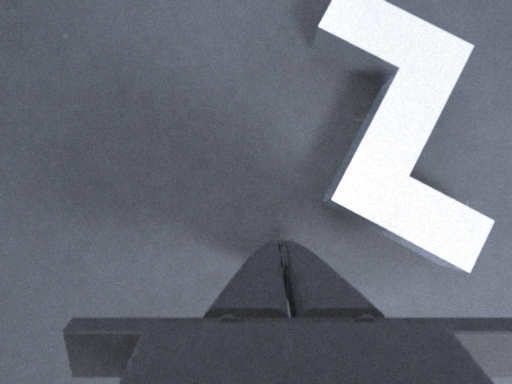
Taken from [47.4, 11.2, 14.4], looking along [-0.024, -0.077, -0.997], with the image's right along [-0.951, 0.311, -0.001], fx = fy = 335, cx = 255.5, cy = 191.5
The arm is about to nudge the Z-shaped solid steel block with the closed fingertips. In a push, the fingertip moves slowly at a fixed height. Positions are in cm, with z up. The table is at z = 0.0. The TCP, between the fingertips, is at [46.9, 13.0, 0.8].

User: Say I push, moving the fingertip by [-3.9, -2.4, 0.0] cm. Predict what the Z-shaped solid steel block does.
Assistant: It slides along with almost no turn.

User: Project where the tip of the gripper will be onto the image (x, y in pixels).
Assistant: [353, 170]

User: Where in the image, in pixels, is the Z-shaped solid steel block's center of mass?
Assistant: [394, 128]
